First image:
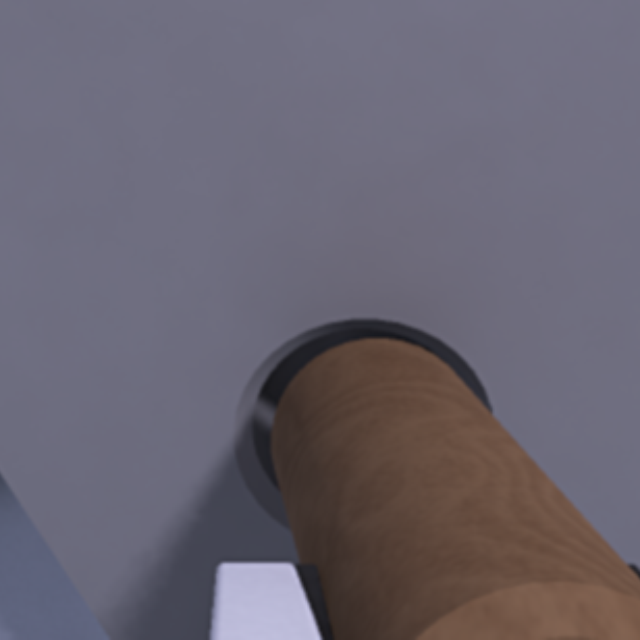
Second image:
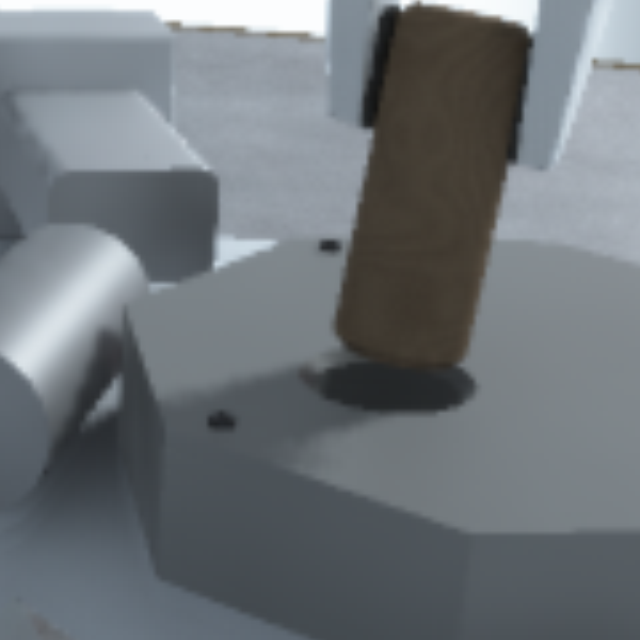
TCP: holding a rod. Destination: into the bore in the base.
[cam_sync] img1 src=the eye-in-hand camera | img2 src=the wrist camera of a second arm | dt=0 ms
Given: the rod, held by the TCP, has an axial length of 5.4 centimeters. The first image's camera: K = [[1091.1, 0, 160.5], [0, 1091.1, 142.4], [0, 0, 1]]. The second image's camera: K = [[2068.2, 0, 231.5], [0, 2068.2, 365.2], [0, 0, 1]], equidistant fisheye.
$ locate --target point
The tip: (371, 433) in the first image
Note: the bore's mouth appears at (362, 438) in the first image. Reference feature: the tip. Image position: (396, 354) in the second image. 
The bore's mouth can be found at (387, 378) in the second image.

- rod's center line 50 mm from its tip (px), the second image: (465, 35)

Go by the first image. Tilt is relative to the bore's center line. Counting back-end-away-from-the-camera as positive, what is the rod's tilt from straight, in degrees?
-9 degrees
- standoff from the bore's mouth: 3.3 mm
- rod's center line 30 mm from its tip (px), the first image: (448, 575)

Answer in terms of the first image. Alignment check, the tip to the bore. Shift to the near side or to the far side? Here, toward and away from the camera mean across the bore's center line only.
far side

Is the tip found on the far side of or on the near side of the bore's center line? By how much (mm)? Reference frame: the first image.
near side, 2.2 mm
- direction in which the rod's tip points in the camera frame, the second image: [-0.19, 0.95, 0.23]
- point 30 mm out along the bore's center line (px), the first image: (403, 634)
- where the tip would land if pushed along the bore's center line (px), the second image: (394, 374)

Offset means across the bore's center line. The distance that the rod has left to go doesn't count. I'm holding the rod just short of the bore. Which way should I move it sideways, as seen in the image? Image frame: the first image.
Left.

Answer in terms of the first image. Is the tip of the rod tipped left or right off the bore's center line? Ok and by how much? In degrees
left, 6°
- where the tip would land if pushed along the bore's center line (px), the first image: (368, 417)
